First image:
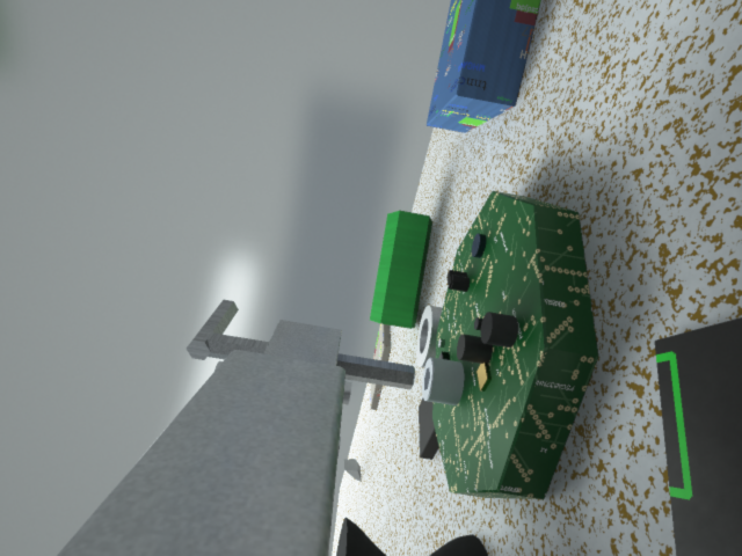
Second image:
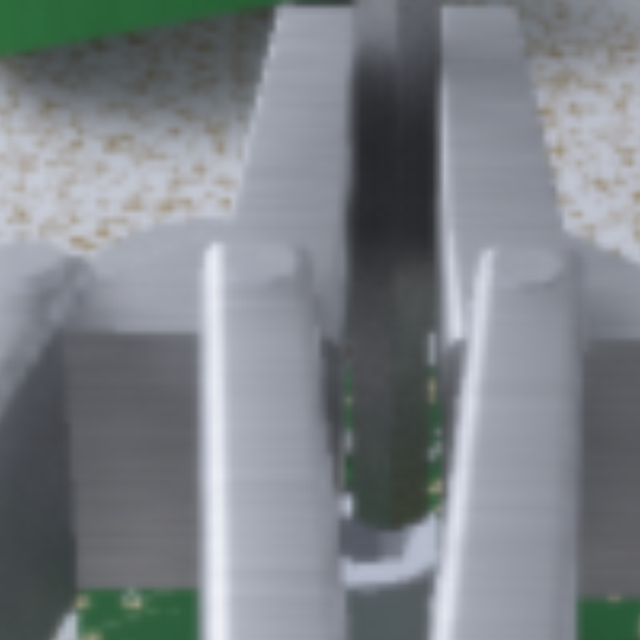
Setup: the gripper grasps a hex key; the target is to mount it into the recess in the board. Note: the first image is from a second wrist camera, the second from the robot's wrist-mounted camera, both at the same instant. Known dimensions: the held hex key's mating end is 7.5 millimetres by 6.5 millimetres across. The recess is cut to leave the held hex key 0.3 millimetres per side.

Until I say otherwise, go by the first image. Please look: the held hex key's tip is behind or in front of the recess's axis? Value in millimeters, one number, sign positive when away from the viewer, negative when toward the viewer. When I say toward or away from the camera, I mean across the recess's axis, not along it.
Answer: -3.8
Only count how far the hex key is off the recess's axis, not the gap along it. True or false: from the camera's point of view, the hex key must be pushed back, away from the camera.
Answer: True
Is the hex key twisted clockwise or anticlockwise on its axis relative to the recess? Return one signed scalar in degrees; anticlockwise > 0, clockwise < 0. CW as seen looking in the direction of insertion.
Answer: 15
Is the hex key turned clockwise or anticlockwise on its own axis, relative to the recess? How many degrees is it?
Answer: 15° anticlockwise
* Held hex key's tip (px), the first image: x=413, y=378
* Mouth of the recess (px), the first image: x=427, y=378
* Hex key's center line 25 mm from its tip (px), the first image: x=335, y=365
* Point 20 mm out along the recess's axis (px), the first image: x=366, y=368
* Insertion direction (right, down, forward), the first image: [0.98, 0.17, 0.04]
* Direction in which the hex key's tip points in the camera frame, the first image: [0.98, 0.17, 0.04]
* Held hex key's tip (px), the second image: x=390, y=511
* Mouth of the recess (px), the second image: x=369, y=537
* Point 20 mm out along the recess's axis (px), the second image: x=371, y=344
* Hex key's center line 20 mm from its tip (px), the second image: x=393, y=311
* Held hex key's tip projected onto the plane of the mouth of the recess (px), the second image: x=390, y=561
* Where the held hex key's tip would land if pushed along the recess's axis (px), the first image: x=429, y=380
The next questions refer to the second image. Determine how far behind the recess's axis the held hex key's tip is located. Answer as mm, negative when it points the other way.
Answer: -3.4
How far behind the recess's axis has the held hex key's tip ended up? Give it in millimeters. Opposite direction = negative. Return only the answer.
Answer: -3.4
